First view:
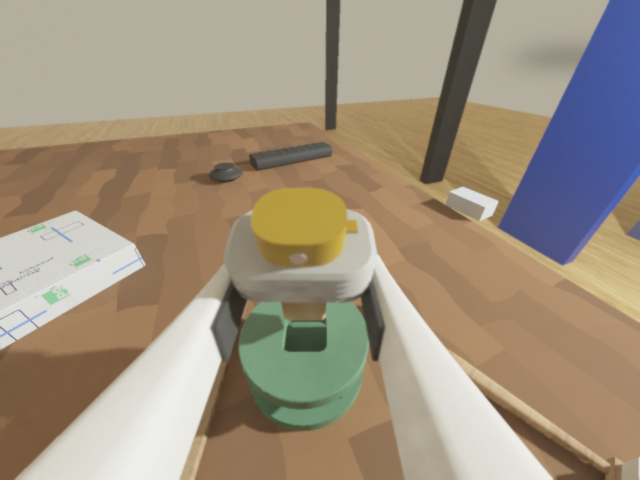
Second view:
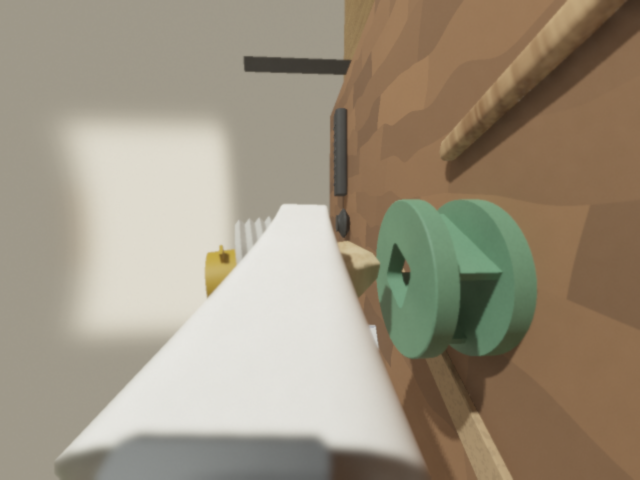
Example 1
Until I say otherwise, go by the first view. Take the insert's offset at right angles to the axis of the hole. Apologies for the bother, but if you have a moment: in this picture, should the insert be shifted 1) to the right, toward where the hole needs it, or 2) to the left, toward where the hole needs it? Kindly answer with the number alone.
2
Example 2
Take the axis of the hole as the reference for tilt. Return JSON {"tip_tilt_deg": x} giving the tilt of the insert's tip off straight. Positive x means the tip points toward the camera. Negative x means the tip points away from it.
{"tip_tilt_deg": -13}
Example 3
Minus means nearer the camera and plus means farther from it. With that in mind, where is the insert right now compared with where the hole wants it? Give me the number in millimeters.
+5.5 mm
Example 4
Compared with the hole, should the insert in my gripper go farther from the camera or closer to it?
It should go closer to the camera.
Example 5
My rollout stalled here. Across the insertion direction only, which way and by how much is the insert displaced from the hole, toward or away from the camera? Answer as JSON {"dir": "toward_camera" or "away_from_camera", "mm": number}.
{"dir": "away_from_camera", "mm": 5.5}
